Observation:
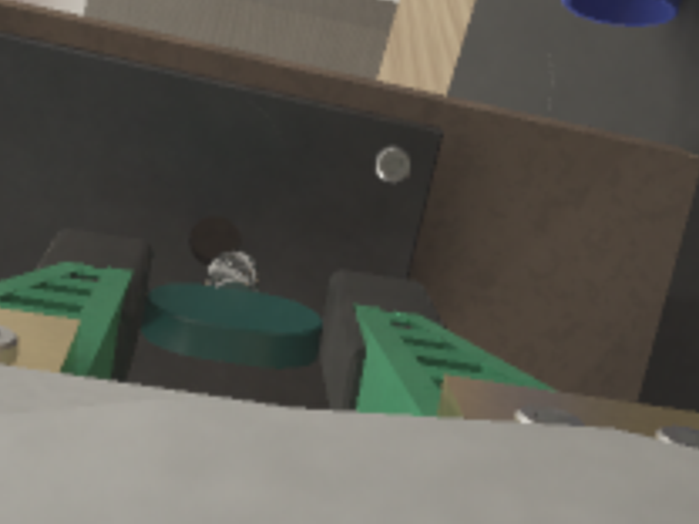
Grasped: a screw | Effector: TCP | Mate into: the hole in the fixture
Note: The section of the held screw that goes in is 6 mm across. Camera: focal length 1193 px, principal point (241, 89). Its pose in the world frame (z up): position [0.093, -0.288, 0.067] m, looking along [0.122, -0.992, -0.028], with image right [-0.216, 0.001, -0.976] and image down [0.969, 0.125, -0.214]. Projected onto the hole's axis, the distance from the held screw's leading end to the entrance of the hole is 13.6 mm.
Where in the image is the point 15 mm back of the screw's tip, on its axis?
(232, 314)
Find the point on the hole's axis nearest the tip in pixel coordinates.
(212, 270)
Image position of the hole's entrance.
(215, 241)
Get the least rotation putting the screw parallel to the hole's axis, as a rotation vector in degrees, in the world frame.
[0, 0, 0]
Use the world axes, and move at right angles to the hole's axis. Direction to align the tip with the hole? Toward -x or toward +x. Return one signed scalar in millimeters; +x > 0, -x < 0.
0.1
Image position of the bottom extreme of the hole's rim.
(215, 267)
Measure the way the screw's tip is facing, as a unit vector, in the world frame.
[0.00, -1.00, 0.00]
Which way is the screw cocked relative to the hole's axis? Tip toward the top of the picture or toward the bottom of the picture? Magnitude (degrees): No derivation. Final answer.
0.0°
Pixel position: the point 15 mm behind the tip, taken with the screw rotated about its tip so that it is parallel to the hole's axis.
(232, 314)
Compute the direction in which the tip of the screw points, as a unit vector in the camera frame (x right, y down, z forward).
[0.00, -0.13, 0.99]
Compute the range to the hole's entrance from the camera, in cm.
15.5 cm
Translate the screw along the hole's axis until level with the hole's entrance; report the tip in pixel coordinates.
(233, 245)
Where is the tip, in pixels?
(233, 274)
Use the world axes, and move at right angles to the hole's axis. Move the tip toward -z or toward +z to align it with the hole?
+z
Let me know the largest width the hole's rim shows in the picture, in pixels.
52
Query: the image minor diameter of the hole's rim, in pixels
51
